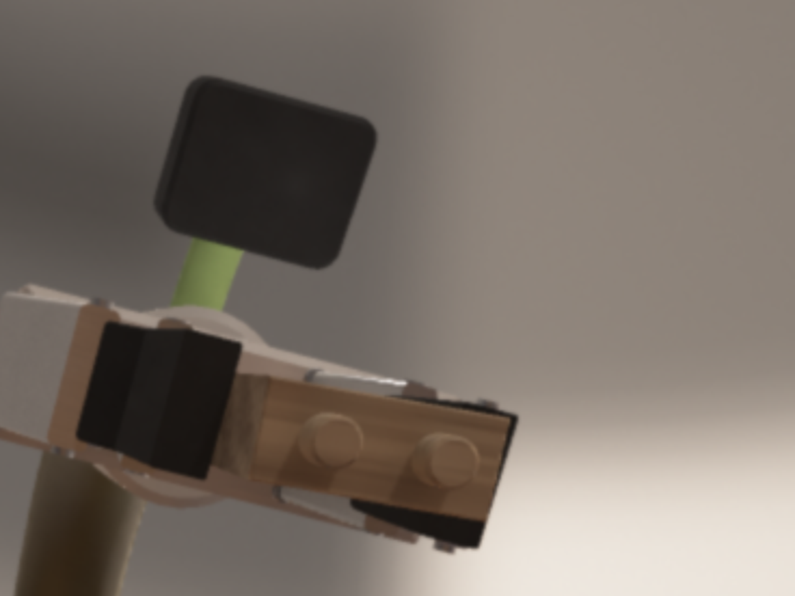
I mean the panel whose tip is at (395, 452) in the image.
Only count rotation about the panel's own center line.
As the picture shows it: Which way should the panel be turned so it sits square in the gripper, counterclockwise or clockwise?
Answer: Clockwise
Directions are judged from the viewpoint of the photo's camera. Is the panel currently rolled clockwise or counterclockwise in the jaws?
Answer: Counterclockwise
